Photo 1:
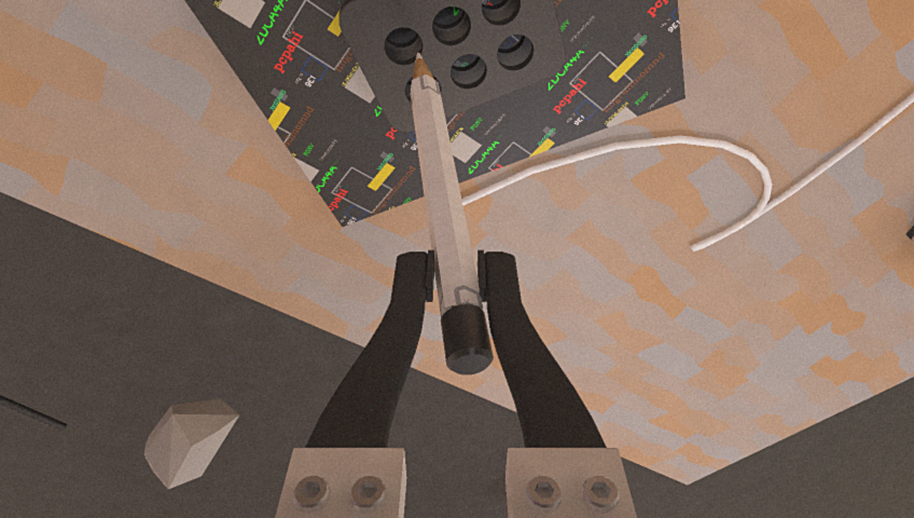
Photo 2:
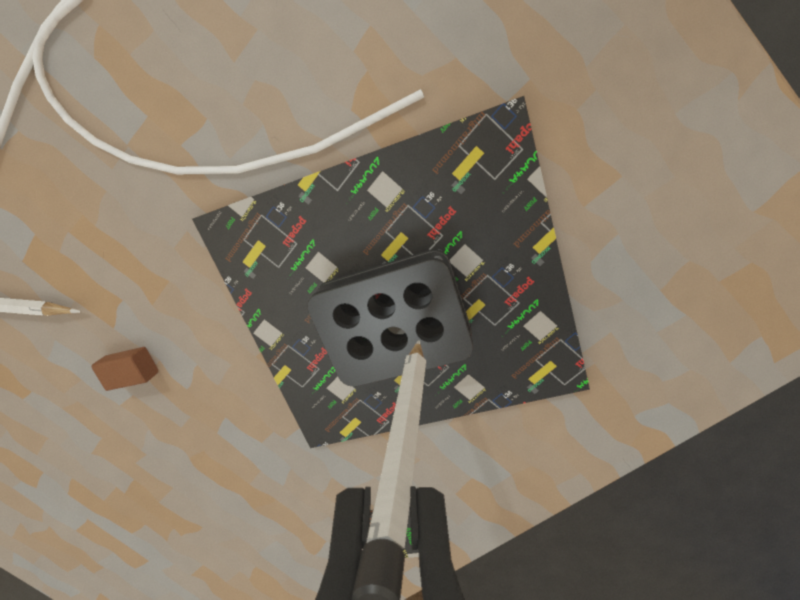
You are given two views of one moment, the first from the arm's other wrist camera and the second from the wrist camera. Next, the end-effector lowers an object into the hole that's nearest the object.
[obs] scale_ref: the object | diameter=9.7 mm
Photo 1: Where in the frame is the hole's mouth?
(403, 46)

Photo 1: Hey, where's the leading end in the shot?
(418, 54)

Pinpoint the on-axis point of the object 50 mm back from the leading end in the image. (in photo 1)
(432, 140)

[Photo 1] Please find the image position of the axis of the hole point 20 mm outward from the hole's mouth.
(407, 72)

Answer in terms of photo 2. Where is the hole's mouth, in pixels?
(429, 329)

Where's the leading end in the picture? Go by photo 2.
(418, 341)

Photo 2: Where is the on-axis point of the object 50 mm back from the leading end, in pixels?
(409, 399)

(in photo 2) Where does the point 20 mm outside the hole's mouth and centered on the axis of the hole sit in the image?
(427, 349)

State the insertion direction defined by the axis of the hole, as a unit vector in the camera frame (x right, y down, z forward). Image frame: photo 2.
[0.11, -0.38, 0.92]

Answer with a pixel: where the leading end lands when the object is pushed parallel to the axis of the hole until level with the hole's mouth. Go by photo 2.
(420, 331)

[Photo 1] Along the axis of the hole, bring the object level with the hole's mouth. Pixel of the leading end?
(416, 42)

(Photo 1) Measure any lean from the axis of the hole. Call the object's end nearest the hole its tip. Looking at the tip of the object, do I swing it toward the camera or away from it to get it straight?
Away

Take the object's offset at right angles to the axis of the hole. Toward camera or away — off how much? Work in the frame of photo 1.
0.9 mm toward the camera.

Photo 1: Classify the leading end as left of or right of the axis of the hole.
right

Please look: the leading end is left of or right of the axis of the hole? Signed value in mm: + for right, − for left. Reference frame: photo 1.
4.7
